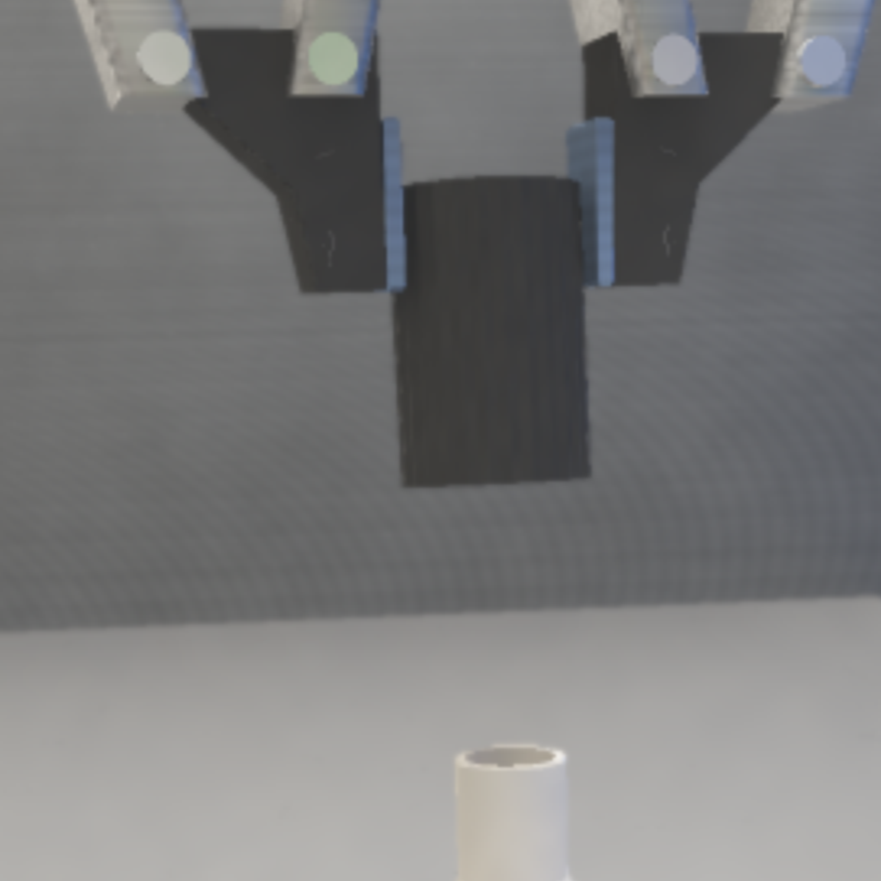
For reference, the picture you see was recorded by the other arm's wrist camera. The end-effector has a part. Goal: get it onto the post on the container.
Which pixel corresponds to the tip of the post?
[510, 756]

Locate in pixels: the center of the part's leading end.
[496, 482]

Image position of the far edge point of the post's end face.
[510, 745]

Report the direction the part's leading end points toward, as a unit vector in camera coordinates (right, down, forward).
[0.05, 0.98, 0.17]

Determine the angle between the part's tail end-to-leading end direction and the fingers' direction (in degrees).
3.2°

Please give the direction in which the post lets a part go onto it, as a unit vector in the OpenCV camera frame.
[0.03, 0.97, 0.22]

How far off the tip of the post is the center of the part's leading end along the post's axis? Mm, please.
30.2 mm

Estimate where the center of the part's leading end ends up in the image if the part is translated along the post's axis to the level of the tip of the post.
[503, 775]

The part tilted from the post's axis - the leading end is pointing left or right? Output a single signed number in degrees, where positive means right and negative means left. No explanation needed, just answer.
1.2

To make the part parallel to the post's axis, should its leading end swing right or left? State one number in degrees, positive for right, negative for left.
-1.2

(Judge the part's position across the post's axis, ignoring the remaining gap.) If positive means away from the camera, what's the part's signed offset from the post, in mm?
-9.4 mm

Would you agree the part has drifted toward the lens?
Yes

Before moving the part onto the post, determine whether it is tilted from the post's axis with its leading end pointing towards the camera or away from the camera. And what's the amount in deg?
towards, 2.9°

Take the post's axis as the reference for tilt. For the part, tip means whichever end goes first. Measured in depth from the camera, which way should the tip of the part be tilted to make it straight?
Away from the camera
